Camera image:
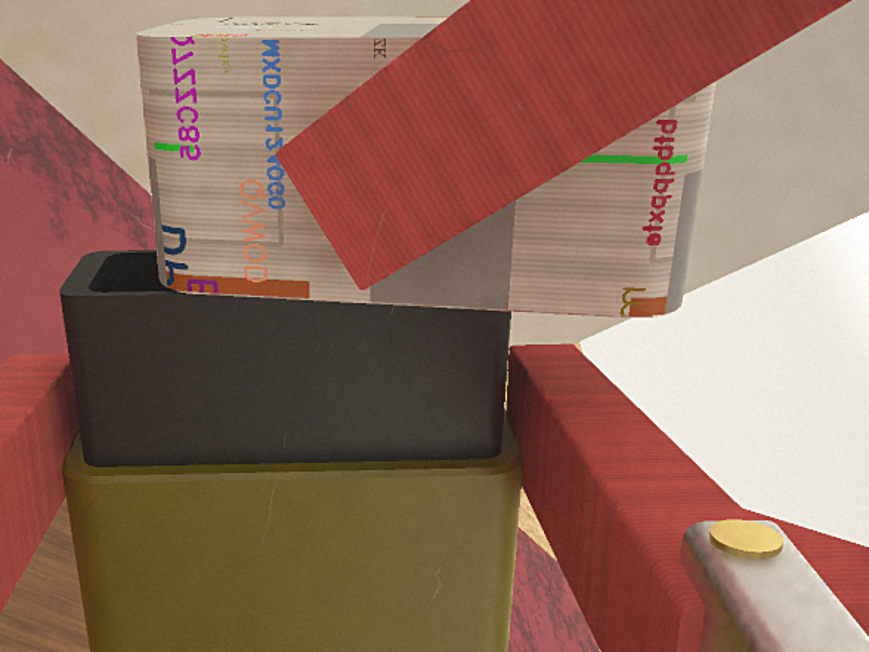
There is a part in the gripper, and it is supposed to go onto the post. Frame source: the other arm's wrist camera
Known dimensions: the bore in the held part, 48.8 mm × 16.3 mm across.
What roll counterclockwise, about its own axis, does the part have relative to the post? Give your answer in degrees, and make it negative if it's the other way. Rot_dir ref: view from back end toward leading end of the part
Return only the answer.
-12

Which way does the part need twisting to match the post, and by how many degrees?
Counterclockwise, 12°

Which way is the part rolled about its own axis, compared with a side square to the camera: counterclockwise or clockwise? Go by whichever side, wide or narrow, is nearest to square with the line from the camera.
clockwise

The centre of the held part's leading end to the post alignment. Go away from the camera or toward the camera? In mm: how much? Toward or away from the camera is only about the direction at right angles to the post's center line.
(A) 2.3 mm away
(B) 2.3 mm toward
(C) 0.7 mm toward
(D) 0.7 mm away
A

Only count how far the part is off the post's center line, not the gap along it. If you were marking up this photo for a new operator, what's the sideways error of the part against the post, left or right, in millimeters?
Right, 13.9 mm

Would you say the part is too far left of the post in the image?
No

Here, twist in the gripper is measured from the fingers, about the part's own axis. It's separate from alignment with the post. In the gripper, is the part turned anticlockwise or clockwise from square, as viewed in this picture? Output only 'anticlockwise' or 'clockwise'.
anticlockwise

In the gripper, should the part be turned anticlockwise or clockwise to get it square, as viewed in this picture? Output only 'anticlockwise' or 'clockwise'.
clockwise
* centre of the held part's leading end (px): (415, 272)
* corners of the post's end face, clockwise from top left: (86, 251), (492, 242), (517, 287), (54, 296)
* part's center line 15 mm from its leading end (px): (418, 130)
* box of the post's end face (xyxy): [54, 242, 517, 296]
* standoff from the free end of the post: 0.2 mm
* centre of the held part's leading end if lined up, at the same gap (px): (287, 266)
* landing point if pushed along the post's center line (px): (415, 273)
